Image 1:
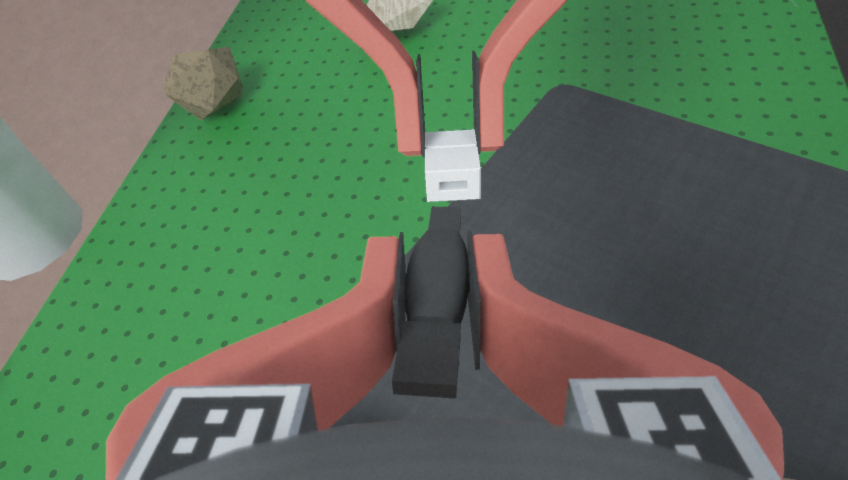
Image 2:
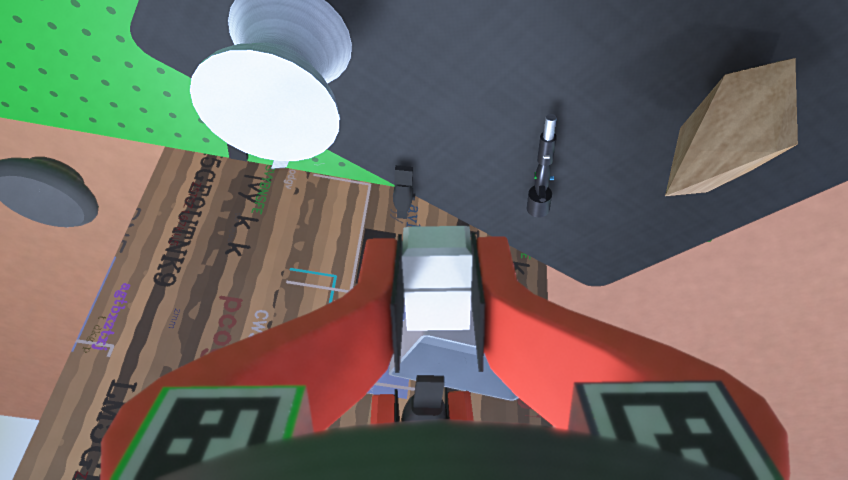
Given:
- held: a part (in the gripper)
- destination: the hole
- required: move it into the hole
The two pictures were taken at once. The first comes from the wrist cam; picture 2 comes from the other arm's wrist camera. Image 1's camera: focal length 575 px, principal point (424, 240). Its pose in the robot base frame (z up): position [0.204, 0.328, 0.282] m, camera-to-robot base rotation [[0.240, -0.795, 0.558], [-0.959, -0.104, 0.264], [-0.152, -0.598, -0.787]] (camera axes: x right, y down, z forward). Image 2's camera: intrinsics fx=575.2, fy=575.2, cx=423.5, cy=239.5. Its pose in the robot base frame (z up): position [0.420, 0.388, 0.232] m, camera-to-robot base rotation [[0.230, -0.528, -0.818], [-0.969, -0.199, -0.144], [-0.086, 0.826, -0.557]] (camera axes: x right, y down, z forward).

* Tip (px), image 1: (446, 210)
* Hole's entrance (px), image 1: (453, 186)
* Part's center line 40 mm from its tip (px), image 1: (429, 343)
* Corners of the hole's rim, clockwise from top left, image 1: (439, 182), (467, 181), (467, 189), (439, 190)
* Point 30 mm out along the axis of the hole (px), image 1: (458, 256)
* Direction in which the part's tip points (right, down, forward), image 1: [0.10, -0.64, 0.76]
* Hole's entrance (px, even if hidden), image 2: (438, 315)
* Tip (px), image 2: (430, 378)
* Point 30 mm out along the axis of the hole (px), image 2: (439, 392)
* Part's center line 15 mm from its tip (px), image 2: (425, 410)
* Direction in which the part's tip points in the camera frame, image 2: [0.08, -0.73, -0.67]
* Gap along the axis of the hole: 18 mm
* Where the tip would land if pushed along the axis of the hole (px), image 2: (429, 330)
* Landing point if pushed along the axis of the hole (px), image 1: (444, 171)
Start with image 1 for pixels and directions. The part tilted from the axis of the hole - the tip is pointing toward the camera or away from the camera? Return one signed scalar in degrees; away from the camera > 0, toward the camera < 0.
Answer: -3
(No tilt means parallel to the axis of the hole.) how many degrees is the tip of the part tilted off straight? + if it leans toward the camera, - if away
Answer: +3°
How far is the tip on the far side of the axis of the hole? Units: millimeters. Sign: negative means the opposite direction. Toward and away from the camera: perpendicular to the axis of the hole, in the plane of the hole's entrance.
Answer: -4
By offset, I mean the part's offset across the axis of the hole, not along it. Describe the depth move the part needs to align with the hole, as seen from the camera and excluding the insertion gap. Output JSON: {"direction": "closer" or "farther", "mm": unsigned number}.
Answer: {"direction": "farther", "mm": 4}
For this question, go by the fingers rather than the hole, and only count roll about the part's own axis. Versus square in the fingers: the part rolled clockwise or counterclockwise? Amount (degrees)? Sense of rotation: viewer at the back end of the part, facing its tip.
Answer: 0 degrees
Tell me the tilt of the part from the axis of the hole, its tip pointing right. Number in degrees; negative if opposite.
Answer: 6
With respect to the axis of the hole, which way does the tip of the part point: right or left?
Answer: Right
